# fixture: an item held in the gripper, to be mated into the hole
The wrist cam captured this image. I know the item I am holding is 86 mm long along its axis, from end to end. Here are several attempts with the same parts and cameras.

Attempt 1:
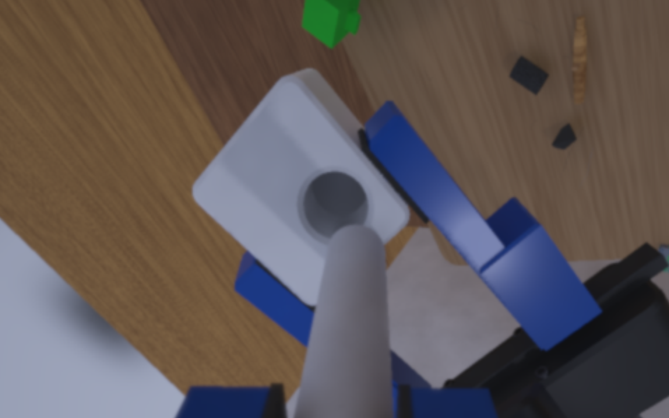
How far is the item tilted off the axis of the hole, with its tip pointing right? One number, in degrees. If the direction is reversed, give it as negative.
0

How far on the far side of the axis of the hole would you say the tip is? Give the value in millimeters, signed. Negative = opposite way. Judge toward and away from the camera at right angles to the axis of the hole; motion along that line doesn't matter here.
10.5
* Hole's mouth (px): [335, 208]

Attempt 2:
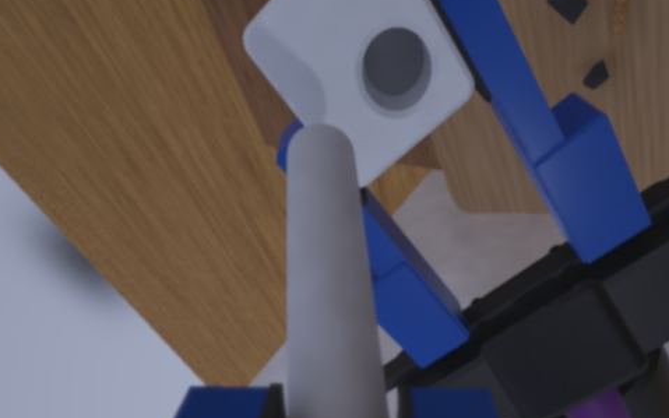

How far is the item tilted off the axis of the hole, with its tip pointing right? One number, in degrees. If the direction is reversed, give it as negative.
-5

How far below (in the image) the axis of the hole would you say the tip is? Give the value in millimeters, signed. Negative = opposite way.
14.8
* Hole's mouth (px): [396, 71]

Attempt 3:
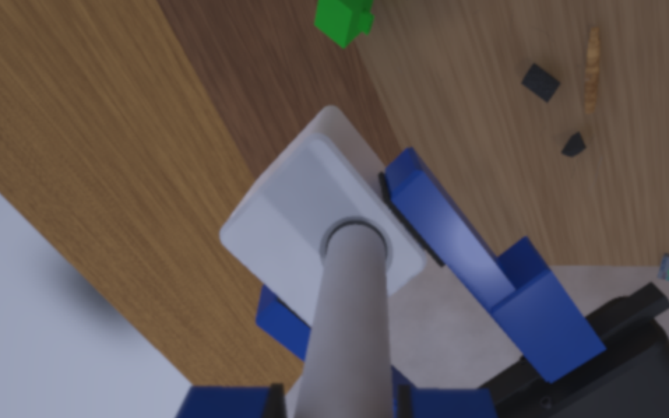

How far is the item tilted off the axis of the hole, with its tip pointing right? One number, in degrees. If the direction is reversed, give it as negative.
0

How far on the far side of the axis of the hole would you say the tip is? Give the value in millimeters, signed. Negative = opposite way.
0.0
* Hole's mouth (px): [356, 253]

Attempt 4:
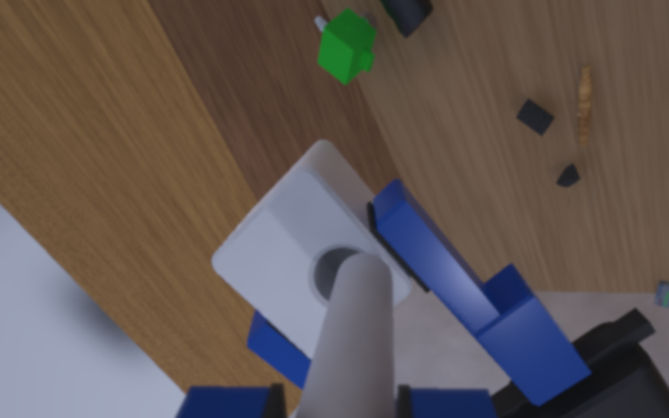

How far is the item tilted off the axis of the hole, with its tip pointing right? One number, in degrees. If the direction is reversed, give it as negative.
1
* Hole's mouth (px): [343, 279]

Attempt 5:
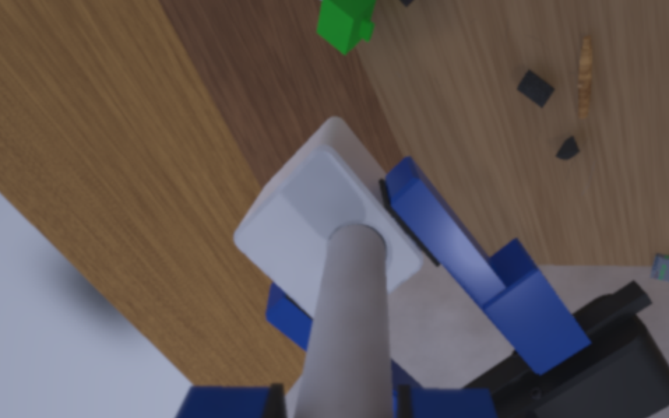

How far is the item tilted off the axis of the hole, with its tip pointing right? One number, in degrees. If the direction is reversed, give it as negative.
0

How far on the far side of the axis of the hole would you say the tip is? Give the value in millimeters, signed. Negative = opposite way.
-4.5
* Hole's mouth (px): [358, 254]

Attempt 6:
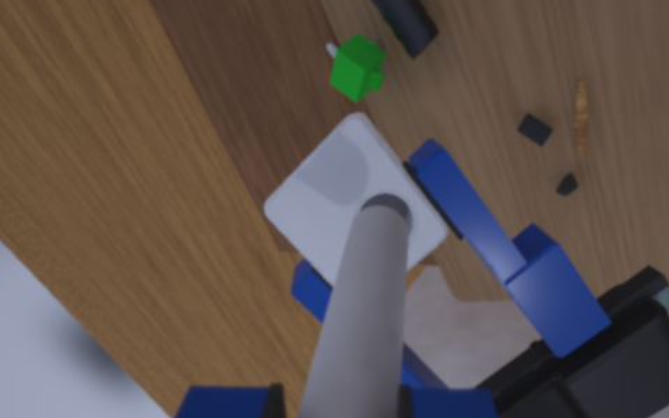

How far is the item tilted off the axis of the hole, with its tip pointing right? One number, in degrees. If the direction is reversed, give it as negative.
4

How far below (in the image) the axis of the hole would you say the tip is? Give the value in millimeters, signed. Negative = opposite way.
-1.3
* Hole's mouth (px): [385, 224]

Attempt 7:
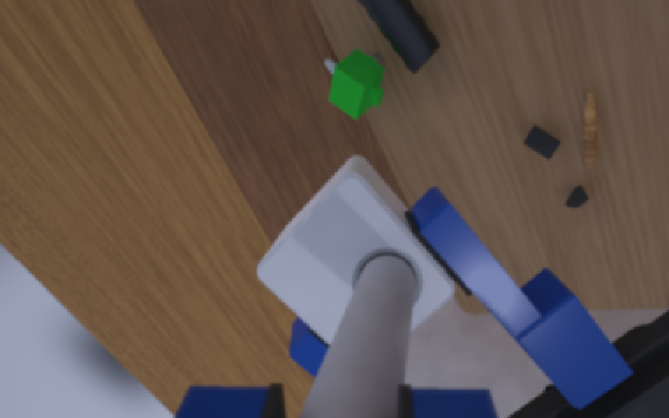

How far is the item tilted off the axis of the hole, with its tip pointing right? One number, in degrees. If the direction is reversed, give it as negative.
6

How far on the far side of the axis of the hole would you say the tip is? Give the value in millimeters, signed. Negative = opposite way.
-0.2
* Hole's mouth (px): [387, 284]

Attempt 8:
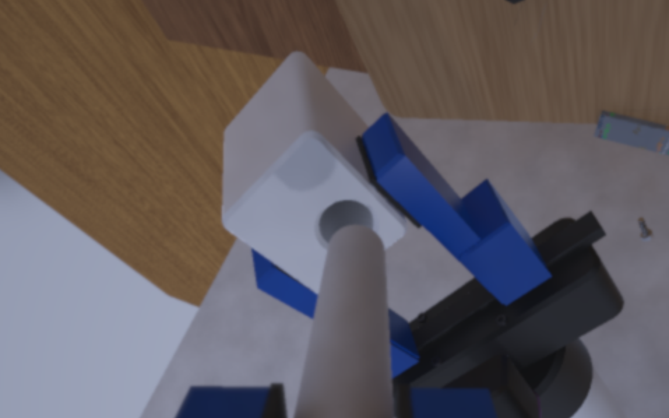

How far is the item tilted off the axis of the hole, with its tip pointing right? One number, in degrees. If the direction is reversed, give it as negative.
6

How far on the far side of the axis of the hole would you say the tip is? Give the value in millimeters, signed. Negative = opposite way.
-6.9
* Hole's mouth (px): [347, 228]
